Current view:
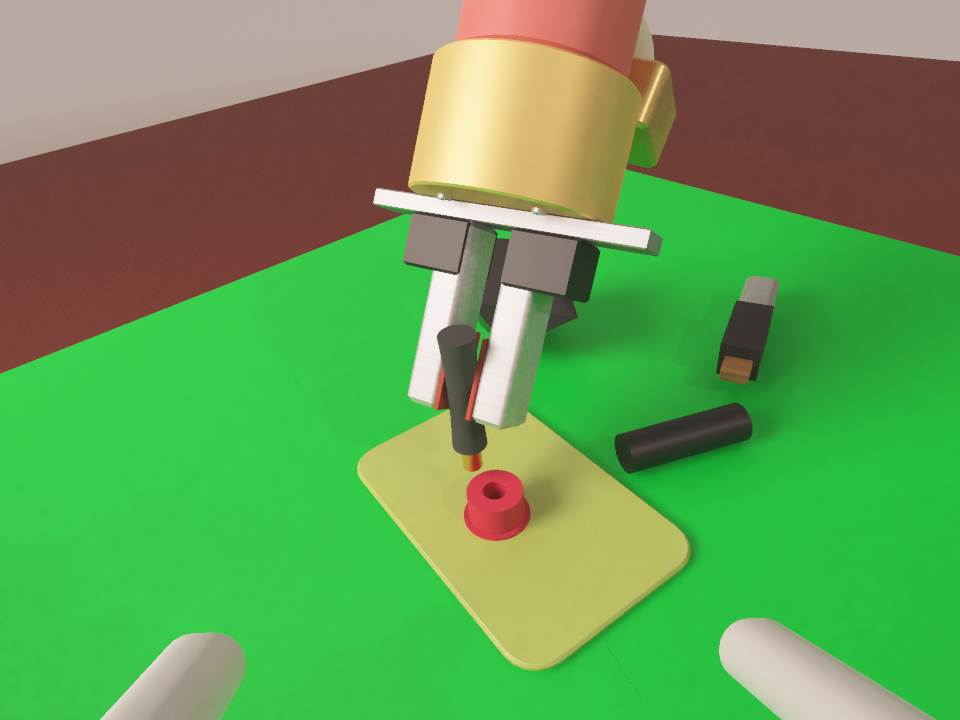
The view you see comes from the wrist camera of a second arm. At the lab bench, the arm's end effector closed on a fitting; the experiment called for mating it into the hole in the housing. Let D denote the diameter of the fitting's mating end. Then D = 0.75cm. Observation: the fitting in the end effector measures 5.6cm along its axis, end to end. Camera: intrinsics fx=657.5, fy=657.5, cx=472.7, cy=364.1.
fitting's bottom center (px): x=472, y=464
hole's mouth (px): x=494, y=490
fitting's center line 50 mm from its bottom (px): x=458, y=351
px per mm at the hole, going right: 2.8
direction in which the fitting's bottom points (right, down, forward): [0.09, 0.81, 0.58]
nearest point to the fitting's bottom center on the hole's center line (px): x=493, y=479
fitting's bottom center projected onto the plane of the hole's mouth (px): x=473, y=475
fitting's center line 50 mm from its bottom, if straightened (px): x=458, y=351

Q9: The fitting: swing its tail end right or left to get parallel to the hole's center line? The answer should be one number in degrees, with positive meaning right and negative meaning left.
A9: 0

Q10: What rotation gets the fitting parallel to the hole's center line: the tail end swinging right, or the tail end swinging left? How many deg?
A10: 0°

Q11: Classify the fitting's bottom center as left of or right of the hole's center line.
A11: left

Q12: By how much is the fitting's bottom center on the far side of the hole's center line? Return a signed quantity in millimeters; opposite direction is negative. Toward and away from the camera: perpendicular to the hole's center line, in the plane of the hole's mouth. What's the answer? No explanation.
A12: 8.6

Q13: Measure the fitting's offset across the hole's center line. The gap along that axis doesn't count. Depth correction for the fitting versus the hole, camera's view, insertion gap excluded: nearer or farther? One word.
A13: nearer

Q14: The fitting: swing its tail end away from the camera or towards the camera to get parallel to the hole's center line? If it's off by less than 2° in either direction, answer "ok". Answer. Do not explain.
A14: ok
